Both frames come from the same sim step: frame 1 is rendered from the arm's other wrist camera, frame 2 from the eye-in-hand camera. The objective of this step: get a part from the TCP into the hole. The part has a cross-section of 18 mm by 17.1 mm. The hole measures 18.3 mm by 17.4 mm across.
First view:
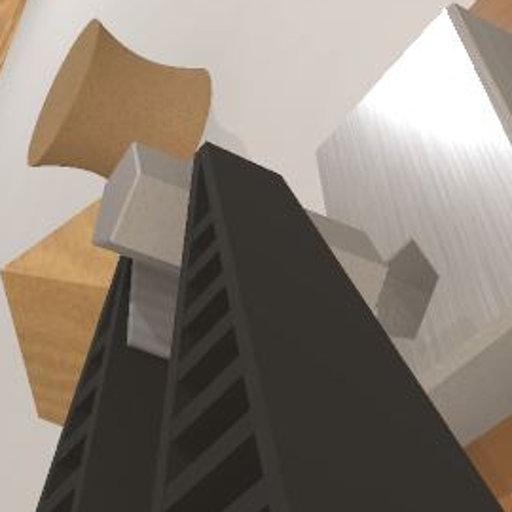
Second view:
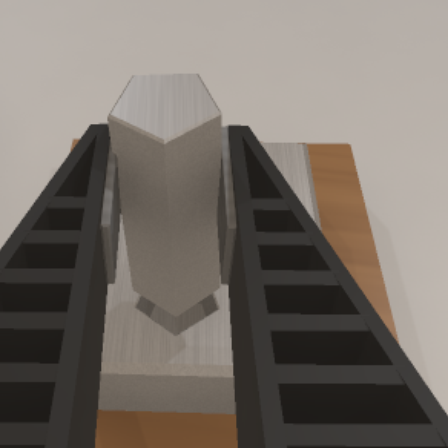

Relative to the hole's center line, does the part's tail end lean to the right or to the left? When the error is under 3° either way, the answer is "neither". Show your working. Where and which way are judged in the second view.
Tip at x=176, y=278
30 mm back along its center line: x=169, y=179
If it were straight, that would be at x=174, y=180
The difference has a component of 5.0 px to the left
At about 5.6 px/mm, that's 5.0 / 5.6 = 0.9 mm
Its tail end leans asin(0.9 / 30) = 2° that way, so its tip points to the right
Final answer: neither
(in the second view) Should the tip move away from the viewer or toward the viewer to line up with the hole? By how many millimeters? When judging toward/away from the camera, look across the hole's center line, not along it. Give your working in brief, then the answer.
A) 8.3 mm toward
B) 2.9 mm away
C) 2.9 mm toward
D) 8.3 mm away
The second view: tip at x=176, y=278, hole at x=177, y=295
The first view: tip at x=357, y=285, hole at x=401, y=290
Let g be the gap along the axis, d the offset away from the second view's camera, and s the offset to the right in the second view
s ≈ -0.2 mm
In the second view it looks 3.5 mm out along the axis: 0.55 g + 0.84 d = 3.5
In the first view it looks 7.4 mm out along the axis: 0.8 g + 0.45 d - 0.4 s = 7.4
Solving: g = 10.8 mm, d = -2.9 mm
Final answer: B
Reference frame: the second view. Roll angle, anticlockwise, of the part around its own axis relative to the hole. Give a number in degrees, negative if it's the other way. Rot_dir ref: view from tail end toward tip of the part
2
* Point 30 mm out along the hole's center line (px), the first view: x=266, y=236
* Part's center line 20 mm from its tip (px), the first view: x=262, y=250
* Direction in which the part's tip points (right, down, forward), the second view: [0.04, 0.74, 0.67]
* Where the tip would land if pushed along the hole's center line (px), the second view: x=176, y=306
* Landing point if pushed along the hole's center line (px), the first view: x=405, y=304
